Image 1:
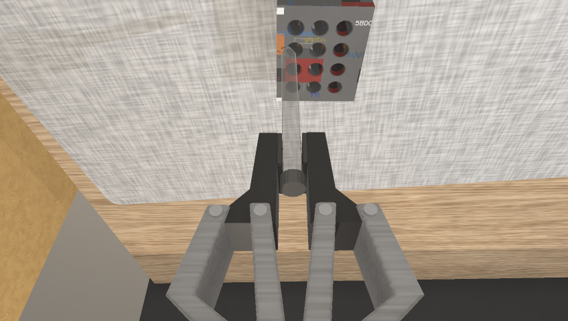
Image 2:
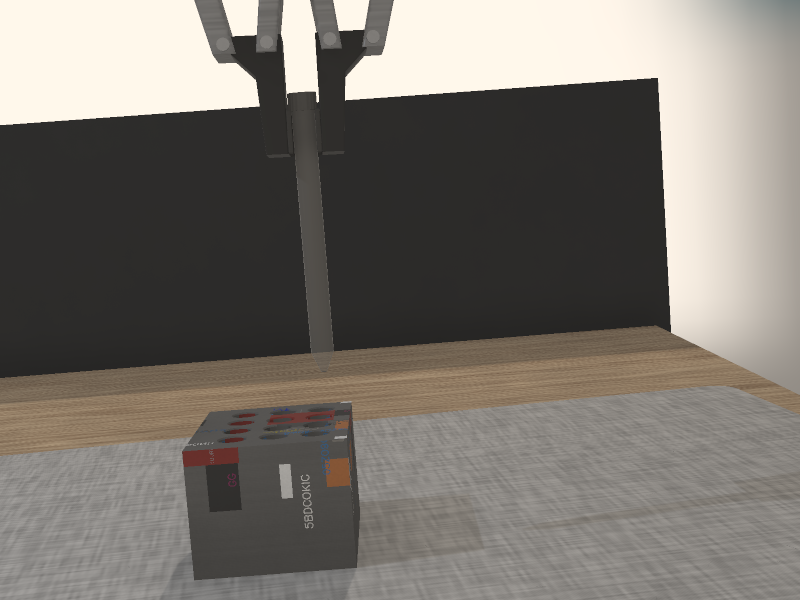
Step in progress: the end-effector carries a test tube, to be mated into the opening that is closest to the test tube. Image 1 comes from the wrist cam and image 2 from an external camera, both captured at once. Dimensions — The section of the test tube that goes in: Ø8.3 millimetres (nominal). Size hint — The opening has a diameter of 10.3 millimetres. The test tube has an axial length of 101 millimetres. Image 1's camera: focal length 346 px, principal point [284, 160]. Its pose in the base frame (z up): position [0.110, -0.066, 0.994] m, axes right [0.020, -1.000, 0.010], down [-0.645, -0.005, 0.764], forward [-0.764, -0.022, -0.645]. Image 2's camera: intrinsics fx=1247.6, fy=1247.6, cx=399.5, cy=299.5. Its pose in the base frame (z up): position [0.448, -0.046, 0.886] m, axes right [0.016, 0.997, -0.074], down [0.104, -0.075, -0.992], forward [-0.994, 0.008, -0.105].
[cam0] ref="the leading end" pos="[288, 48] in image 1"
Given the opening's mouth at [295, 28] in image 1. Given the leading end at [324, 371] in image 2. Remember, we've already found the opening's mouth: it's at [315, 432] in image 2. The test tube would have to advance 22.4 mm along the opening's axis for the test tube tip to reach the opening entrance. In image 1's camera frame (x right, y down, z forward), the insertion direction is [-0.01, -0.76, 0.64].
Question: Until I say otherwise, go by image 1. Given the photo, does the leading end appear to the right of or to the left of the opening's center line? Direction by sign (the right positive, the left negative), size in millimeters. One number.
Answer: -5
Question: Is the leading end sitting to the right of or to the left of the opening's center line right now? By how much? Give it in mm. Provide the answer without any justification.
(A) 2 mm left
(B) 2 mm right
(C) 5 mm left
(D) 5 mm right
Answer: C
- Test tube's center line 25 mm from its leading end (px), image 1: [289, 74]
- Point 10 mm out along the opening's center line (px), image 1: [296, 36]
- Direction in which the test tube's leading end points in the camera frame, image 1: [-0.01, -0.76, 0.64]
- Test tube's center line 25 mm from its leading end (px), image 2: [318, 303]
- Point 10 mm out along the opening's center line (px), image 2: [313, 406]
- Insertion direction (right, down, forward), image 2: [0.07, 0.99, 0.10]
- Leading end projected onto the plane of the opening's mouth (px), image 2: [329, 431]
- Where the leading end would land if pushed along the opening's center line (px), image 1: [287, 28]
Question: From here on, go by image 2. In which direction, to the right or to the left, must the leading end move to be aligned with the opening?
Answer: Left
